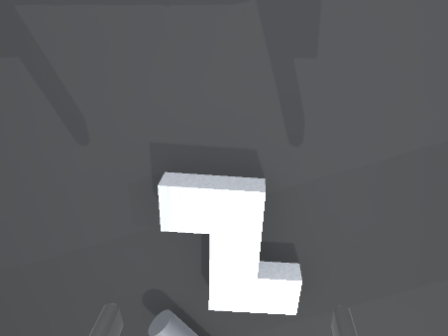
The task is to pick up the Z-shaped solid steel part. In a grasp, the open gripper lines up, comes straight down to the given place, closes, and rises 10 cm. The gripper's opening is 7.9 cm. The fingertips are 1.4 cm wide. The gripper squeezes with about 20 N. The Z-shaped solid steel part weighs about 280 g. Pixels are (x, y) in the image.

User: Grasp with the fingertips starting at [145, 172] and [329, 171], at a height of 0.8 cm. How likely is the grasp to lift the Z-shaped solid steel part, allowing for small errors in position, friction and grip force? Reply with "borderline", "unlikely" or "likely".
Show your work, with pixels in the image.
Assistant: Way in: clear.
The fingers overlap it by 0.5 cm from their tips.
They meet a corner or a slope.
That's too steep for friction to hold.
Answer: unlikely
